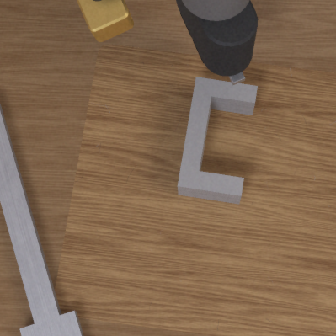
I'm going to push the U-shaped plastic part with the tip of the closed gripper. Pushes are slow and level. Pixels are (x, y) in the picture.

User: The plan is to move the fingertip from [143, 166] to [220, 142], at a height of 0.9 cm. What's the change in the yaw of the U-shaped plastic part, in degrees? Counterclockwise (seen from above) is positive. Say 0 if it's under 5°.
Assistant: 32
